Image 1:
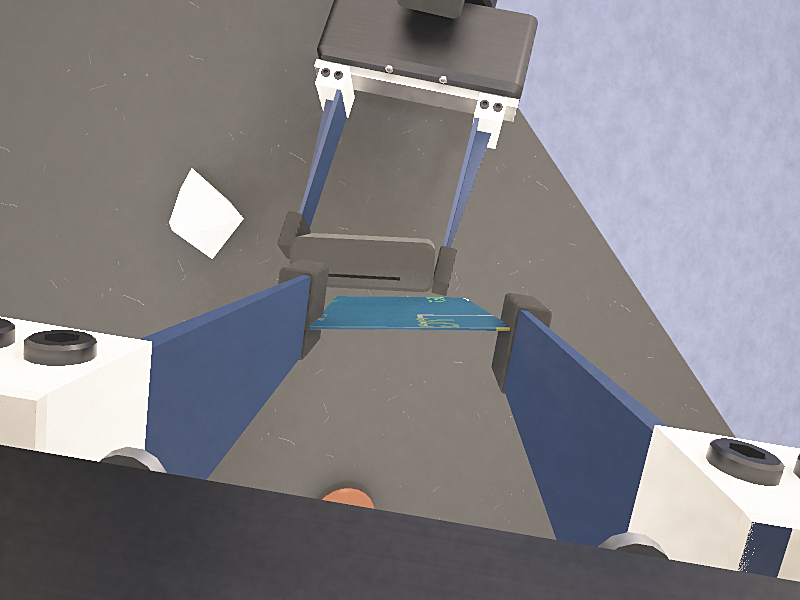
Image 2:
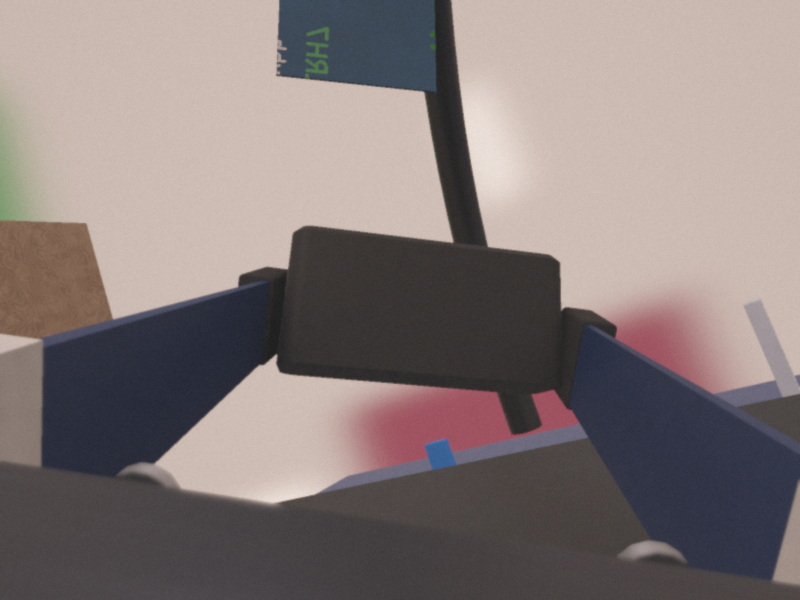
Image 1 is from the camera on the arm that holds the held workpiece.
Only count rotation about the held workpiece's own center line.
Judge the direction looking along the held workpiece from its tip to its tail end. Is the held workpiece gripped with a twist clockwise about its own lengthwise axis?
Yes
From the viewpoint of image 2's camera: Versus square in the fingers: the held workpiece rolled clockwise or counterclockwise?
Clockwise
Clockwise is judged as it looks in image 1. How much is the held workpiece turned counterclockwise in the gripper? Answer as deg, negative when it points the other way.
8
